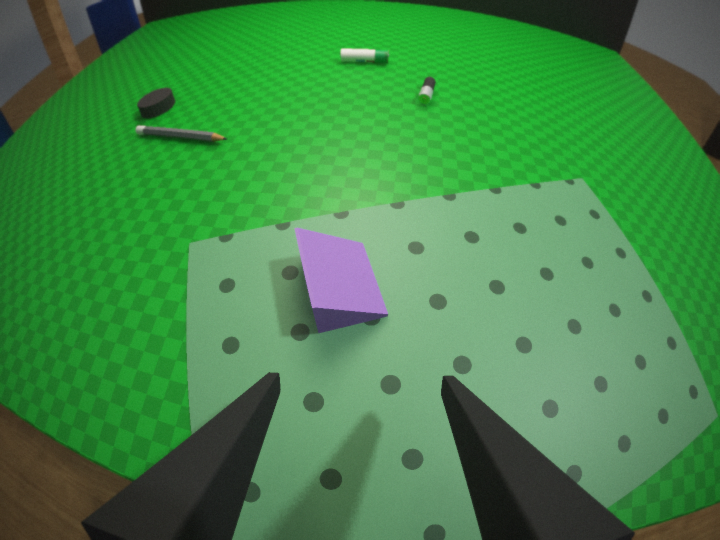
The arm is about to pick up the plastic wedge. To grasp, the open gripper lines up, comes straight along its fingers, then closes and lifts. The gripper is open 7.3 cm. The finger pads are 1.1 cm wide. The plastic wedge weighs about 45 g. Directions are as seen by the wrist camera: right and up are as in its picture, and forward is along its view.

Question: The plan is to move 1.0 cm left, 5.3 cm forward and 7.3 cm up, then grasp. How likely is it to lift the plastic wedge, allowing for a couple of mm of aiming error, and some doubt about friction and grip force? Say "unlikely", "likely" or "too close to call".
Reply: unlikely

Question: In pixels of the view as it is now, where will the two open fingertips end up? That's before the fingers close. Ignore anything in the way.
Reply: (281, 232) and (405, 234)

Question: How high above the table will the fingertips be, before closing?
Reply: 4.3 cm

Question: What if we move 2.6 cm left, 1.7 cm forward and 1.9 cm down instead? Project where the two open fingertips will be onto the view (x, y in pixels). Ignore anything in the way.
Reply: (241, 404) and (381, 411)

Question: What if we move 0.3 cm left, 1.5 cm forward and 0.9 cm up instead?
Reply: (280, 353) and (429, 357)

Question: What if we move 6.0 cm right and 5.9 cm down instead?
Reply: (407, 489) and (539, 475)

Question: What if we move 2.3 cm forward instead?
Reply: (289, 368) and (432, 371)
